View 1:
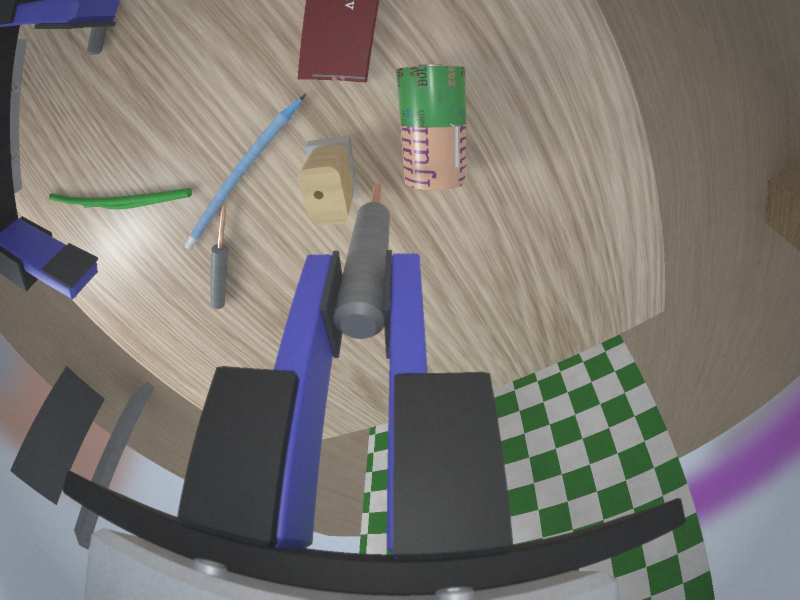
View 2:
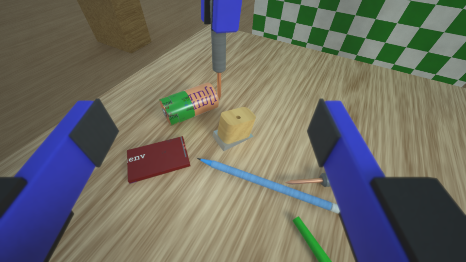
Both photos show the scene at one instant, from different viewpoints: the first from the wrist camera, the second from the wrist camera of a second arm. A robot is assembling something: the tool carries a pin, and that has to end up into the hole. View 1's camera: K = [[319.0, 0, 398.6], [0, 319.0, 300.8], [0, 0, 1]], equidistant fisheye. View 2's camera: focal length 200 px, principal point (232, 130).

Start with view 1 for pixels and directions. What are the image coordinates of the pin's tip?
(378, 183)
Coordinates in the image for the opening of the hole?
(318, 195)
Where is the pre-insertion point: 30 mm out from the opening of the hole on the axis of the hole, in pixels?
(304, 230)
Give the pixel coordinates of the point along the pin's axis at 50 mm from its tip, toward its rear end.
(371, 233)
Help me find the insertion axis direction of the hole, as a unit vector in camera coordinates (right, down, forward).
[0.02, -0.77, 0.63]
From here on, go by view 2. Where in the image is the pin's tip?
(219, 99)
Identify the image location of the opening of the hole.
(238, 117)
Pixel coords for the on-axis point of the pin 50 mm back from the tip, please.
(218, 56)
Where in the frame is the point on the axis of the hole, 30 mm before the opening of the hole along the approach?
(244, 92)
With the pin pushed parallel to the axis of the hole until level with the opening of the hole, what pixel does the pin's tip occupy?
(219, 100)
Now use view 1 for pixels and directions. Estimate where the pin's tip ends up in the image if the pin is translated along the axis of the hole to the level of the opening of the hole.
(379, 182)
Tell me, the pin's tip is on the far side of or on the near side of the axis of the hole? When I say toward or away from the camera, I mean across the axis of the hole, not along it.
Near side
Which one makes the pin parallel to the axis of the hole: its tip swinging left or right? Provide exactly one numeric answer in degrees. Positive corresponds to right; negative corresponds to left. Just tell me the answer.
-2
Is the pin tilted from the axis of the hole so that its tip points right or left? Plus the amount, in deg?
Right, 2°
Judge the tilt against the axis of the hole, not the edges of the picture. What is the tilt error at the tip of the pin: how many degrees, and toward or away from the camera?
9° away from the camera
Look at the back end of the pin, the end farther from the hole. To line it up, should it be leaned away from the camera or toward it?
Away
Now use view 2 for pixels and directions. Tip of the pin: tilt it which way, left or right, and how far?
8° to the left
